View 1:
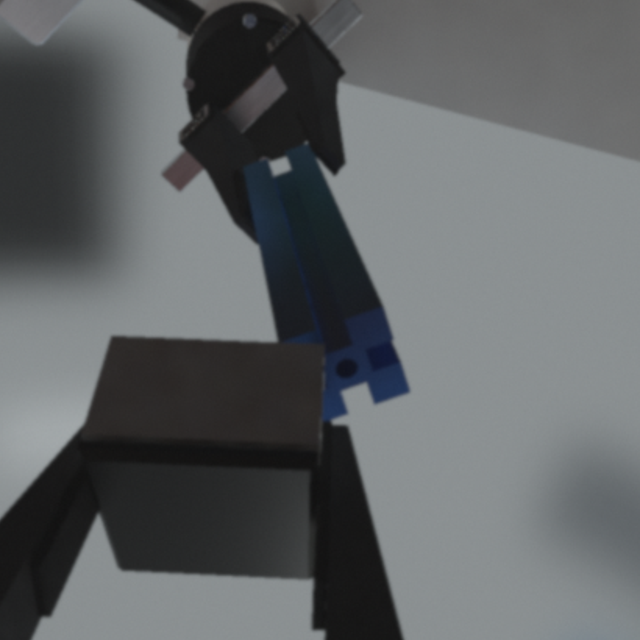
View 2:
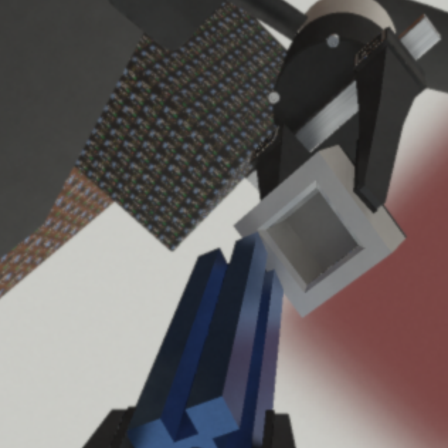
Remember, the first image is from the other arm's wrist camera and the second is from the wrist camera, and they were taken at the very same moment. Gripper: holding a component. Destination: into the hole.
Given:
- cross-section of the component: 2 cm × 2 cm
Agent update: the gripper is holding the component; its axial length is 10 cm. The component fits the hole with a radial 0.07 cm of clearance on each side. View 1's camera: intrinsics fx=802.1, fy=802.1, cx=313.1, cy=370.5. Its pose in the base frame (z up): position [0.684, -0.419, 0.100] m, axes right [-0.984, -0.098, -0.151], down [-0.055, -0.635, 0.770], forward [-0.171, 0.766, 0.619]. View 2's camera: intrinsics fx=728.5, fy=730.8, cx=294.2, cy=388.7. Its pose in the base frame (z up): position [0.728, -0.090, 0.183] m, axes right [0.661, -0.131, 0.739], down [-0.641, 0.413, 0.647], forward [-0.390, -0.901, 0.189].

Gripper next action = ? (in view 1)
Swing the component's tail end 9 deg to the right and 16 deg nearer to the camera, pivoting on its tip. Turn it 18 deg anticlockwise, as seen from its tail end. Move the component 21.7 mm to the left and 6.2 mm further from the camera. Then push it straight in.
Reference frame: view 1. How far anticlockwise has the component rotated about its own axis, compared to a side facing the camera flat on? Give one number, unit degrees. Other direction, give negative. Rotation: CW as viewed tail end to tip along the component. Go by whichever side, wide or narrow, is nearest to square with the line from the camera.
-2
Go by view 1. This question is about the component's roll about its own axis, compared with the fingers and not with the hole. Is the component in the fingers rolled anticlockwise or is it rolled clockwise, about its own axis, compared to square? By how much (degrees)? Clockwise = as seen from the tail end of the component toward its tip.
anticlockwise, 24 deg
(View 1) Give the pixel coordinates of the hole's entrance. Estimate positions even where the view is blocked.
[225, 408]
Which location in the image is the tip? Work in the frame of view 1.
[346, 368]
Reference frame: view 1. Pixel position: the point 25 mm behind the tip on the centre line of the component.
[326, 306]
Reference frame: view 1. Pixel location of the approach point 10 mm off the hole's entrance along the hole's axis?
[231, 368]
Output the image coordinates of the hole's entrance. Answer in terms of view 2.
[309, 238]
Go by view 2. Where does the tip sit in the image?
[241, 273]
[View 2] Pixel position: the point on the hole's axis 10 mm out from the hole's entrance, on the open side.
[299, 245]
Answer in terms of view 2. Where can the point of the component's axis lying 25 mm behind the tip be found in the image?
[233, 303]
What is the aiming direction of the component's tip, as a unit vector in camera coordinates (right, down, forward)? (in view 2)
[0.02, -0.48, 0.88]
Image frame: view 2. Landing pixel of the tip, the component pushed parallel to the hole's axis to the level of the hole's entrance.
[249, 267]
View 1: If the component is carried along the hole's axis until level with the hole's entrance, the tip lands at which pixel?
[345, 397]
